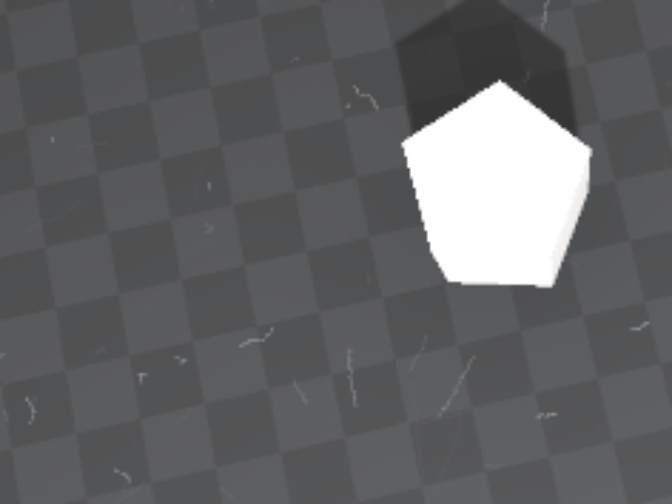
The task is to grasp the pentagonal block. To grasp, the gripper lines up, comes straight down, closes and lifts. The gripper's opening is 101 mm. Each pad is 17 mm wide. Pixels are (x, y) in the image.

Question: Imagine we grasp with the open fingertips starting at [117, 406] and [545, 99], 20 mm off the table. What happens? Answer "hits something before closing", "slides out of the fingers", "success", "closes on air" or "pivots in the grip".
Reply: success
